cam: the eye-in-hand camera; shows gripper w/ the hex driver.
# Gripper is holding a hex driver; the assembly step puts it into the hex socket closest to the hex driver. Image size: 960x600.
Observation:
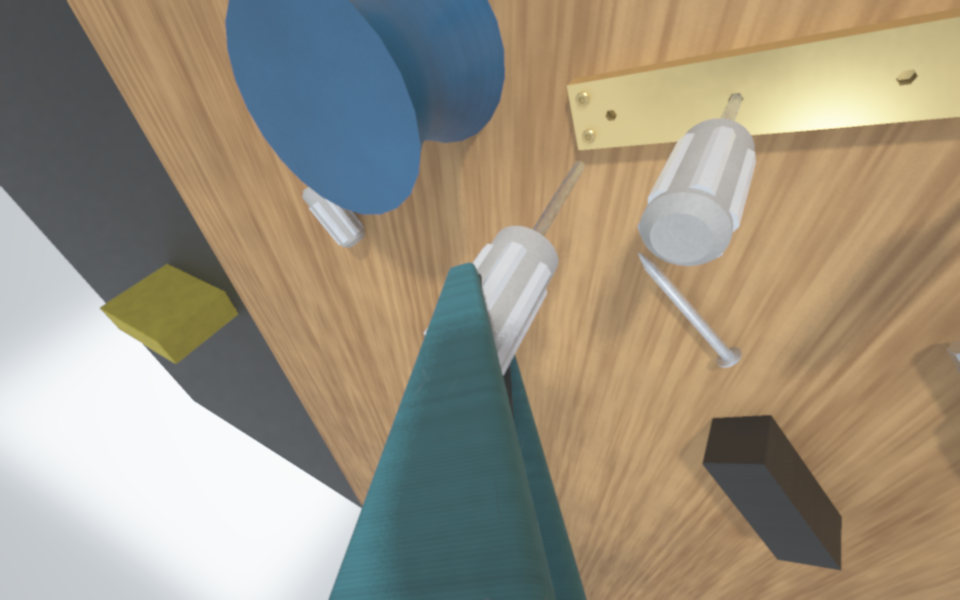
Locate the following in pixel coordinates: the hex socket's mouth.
(611, 115)
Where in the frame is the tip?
(579, 165)
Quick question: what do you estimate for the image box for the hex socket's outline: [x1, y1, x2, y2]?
[605, 109, 616, 121]
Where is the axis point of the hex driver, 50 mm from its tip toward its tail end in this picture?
(515, 270)
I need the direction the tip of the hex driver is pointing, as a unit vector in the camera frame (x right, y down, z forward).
[0.45, -0.70, 0.55]
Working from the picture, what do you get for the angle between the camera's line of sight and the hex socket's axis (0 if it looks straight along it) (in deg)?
27 deg
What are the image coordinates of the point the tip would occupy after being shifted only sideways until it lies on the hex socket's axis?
(575, 158)
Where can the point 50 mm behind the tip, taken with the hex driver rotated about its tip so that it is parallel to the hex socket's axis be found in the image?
(509, 255)
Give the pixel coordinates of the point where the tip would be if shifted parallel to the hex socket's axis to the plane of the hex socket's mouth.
(614, 121)
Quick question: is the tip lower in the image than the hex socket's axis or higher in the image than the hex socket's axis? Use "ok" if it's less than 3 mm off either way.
ok
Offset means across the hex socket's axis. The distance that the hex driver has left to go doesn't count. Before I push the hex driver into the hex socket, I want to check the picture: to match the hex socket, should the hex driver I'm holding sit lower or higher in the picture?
higher
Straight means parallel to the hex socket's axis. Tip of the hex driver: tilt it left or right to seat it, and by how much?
Right by 2°
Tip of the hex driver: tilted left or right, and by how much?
Left by 2°
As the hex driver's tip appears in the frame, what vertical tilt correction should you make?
Tip tilted down
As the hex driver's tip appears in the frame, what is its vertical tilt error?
Tip tilted up
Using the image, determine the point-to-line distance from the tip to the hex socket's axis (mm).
2.4 mm
